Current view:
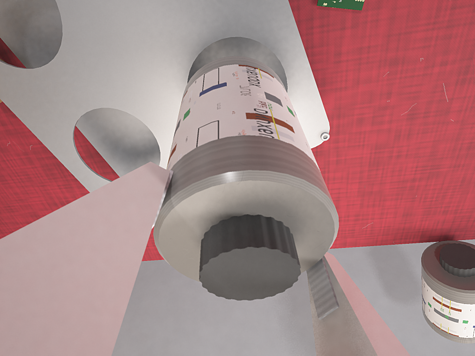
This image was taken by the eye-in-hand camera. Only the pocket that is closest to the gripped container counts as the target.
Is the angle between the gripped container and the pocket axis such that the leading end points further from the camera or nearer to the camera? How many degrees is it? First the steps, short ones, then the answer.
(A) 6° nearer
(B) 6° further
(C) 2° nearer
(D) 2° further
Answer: If it were straight, the gripped container would be seen about 21° from end-on
It's seen about 27° from end-on
Its tail end leans 27 - 21 = 6° further from the camera, so its leading end points nearer to the camera
Answer: A
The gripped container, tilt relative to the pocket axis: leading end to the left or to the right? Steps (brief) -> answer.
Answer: Leading end at [235, 109]
50 mm back along its center line: [239, 158]
If it were straight, that would be at [229, 147]
The difference has a component of 11.9 px to the right
At about 2.12 px/mm, that's 11.9 / 2.12 = 5.6 mm
Its tail end leans asin(5.6 / 50) = 6° that way, so its leading end points to the left
Answer: left
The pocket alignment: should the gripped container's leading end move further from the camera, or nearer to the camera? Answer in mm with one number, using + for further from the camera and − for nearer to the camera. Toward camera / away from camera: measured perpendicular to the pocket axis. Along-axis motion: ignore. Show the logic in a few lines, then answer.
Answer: Leading end at [235, 109], pocket at [237, 92]
Gap along the axis ≈ 18.2 mm
Pushed straight in, it lands at [236, 99]
Its miss has a component of 7.0 px further from the camera
Scale that way ≈ 1.49 px/mm
Offset = 7.0 / 1.49 = 4.7 mm
Answer: -4.7
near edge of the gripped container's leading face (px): [243, 59]
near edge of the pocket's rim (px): [245, 37]
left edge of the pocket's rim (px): [187, 84]
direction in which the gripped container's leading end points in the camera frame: [-0.05, -0.66, 0.75]
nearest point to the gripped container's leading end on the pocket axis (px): [235, 101]
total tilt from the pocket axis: 9°
